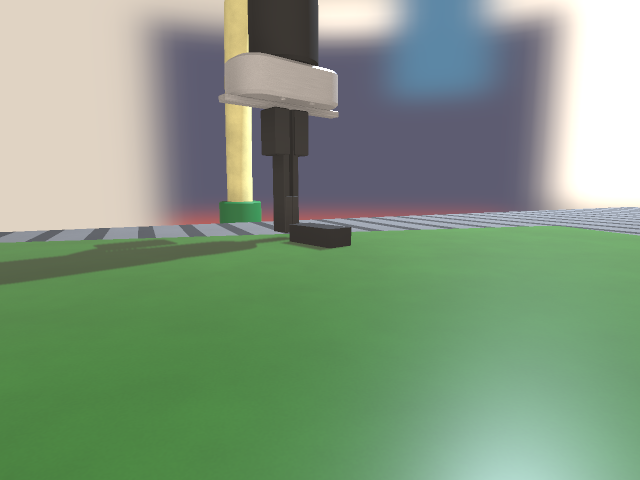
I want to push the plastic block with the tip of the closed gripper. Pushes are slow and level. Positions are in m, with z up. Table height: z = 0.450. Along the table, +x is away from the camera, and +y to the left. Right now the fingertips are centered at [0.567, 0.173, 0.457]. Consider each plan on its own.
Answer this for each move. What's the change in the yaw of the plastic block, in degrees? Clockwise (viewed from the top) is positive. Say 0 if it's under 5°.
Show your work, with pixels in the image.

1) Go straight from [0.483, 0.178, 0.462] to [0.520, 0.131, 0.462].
Center of mass: [319, 234]
Path: [272, 237] to [328, 232]
Looking along the push, its line passes 0.011 m right of the center of mass.
Pushing on the right turns it counterclockwise.
Answer: -19

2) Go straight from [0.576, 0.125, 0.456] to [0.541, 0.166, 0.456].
Center of mass: [319, 234]
Path: [333, 230] to [291, 234]
Looking along the push, its line passes 0.027 m right of the center of mass.
Pushing on the right turns it counterclockwise.
Answer: -49

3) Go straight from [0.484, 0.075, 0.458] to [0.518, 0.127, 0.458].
Center of mass: [319, 234]
Path: [397, 241] to [333, 236]
Looking along the push, its line passes 0.001 m left of the center of mass.
That leaves almost no lever to turn it.
Answer: 0

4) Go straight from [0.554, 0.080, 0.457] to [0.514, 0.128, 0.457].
Center of mass: [319, 234]
Path: [379, 232] to [332, 238]
Looking along the push, its line passes 0.018 m left of the center of mass.
Pushing on the left turns it clockwise.
Answer: 34

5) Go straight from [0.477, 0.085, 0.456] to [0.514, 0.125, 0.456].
Center of mass: [319, 234]
Path: [387, 245] to [335, 239]
The line of the push goes through the center of mass.
That leaves almost no lever to turn it.
Answer: 0

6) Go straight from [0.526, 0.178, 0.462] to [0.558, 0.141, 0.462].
Center of mass: [319, 234]
Path: [277, 231] to [317, 227]
Looking along the push, its line passes 0.024 m left of the center of mass.
Pushing on the left turns it clockwise.
Answer: 58
